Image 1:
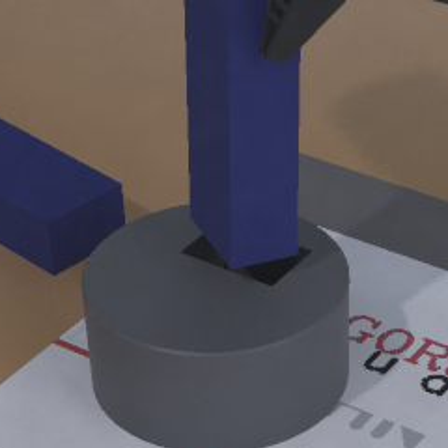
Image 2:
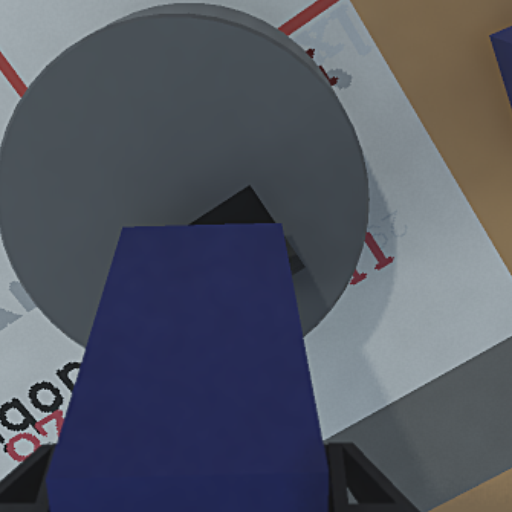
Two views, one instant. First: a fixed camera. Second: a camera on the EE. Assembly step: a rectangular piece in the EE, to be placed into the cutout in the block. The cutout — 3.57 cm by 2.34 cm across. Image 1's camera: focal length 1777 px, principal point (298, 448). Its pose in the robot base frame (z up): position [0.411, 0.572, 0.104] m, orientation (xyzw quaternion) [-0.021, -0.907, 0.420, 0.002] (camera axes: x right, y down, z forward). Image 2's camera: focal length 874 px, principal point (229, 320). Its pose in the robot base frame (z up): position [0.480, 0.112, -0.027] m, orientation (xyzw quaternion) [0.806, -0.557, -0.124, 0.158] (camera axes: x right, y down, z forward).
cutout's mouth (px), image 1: (246, 251)
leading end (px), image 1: (242, 235)
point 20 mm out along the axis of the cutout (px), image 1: (244, 198)
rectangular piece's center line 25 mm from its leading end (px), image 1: (242, 165)
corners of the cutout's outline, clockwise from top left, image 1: (180, 252), (221, 218), (312, 250), (272, 286)
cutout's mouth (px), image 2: (213, 267)
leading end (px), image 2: (204, 272)
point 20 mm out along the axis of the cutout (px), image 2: (209, 299)
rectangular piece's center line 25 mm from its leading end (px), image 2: (201, 320)
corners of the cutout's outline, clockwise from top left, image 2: (121, 268), (249, 184), (305, 267), (179, 344)
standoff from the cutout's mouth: 0.0077 m
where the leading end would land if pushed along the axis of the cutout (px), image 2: (205, 261)
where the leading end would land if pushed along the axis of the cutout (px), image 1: (243, 255)

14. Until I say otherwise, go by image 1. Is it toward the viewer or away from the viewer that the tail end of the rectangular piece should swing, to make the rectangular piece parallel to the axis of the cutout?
toward

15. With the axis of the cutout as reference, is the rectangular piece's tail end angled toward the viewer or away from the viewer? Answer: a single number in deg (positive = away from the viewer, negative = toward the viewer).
+3

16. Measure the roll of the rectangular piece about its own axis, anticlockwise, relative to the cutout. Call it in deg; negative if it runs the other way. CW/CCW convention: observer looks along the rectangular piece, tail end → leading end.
-33

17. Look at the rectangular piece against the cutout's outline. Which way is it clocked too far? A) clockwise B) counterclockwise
A

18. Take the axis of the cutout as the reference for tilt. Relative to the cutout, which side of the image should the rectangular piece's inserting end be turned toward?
Right

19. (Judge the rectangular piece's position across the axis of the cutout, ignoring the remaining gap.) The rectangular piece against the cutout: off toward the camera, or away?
toward the camera

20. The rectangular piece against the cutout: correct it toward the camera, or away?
away
